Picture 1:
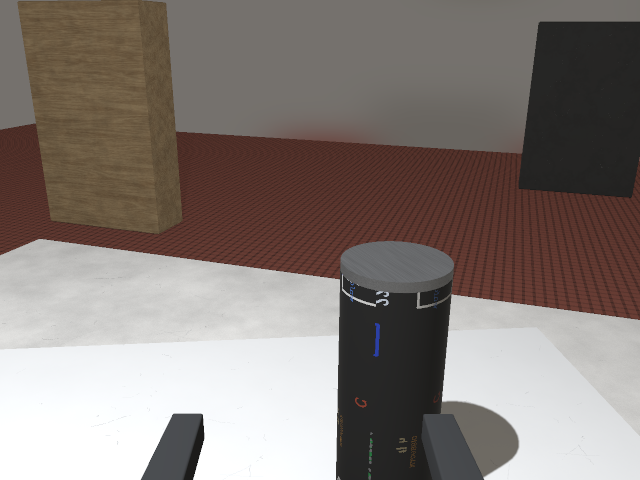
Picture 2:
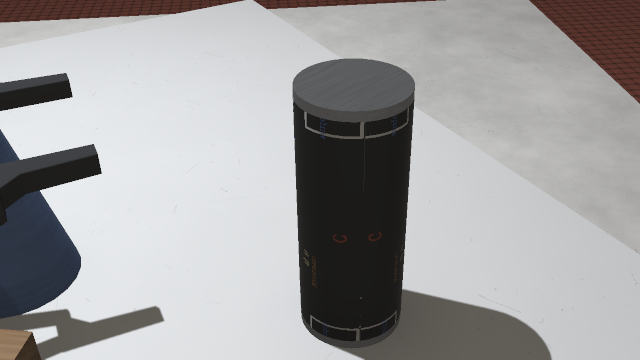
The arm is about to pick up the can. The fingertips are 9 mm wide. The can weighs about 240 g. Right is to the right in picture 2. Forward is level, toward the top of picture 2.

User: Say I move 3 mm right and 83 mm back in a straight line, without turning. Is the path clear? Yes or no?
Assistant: Yes
